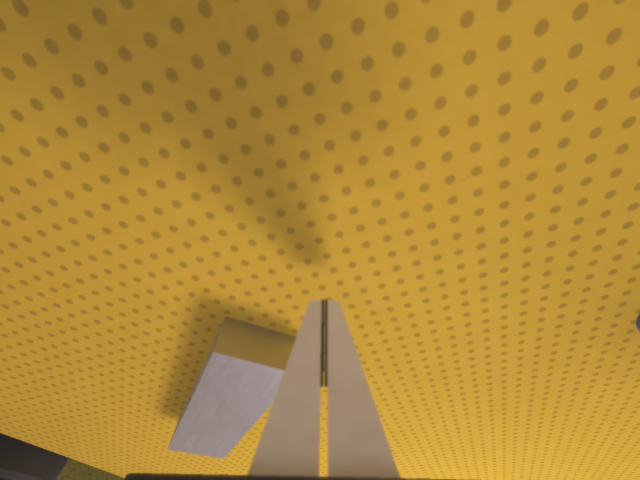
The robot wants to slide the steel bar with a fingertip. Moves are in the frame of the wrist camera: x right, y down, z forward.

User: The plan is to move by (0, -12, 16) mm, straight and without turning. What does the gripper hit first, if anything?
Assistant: The table

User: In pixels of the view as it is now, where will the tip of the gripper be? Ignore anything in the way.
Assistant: (324, 269)

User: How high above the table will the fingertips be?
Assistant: -7 mm

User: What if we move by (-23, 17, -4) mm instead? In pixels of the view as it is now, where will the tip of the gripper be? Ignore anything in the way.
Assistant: (264, 352)

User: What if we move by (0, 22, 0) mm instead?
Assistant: (324, 359)

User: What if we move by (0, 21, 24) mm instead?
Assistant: (323, 335)

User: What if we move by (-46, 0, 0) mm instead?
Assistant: (208, 304)
